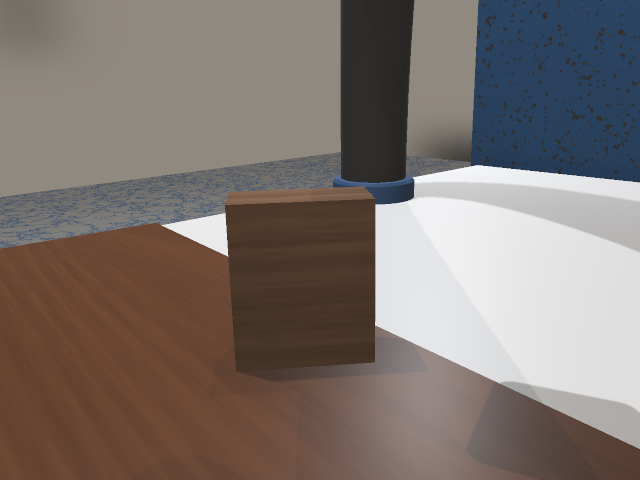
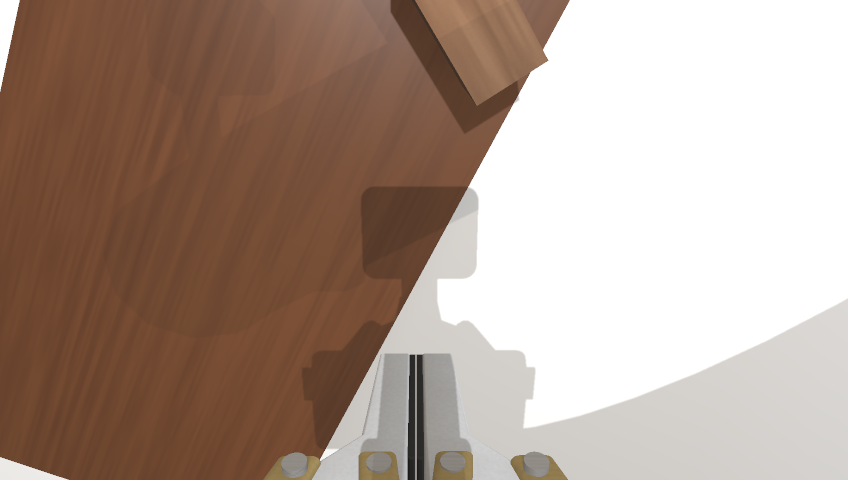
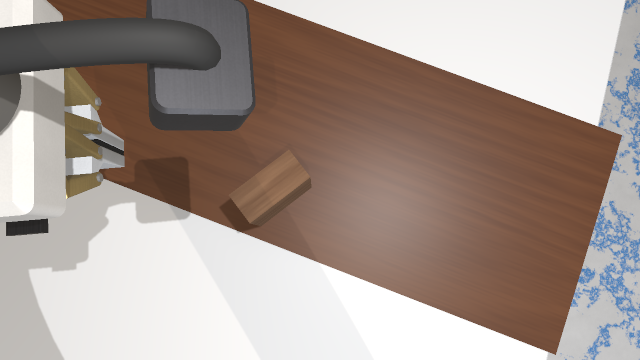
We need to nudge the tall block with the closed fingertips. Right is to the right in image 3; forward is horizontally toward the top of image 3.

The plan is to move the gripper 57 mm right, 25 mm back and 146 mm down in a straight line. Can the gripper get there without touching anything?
No.
